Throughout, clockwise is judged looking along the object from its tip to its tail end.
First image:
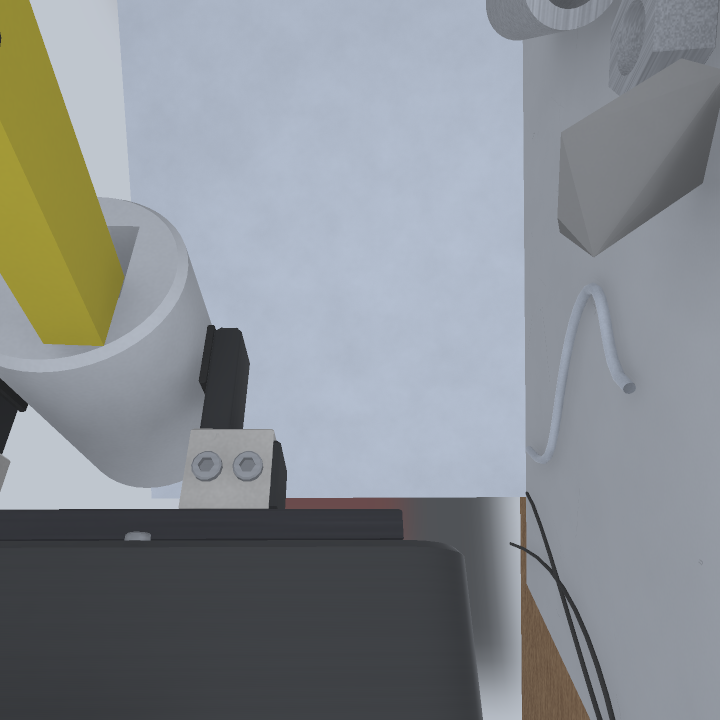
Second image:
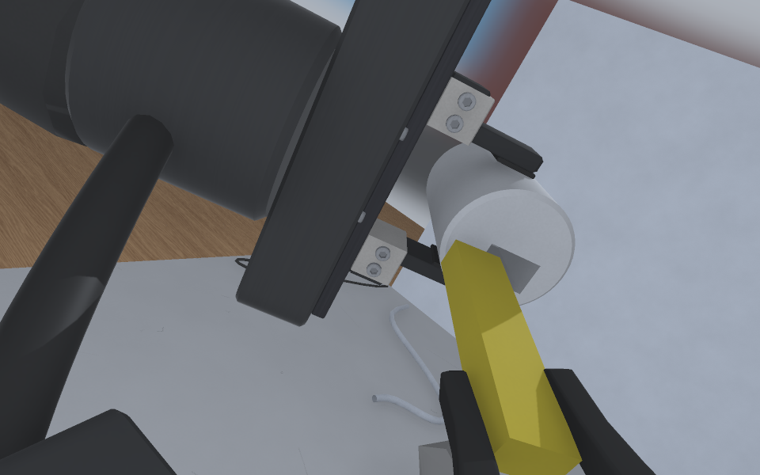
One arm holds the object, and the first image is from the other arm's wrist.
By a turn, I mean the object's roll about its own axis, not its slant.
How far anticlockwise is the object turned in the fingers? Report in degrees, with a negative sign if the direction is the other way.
+24
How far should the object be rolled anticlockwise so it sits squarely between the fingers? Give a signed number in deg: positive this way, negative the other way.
-24
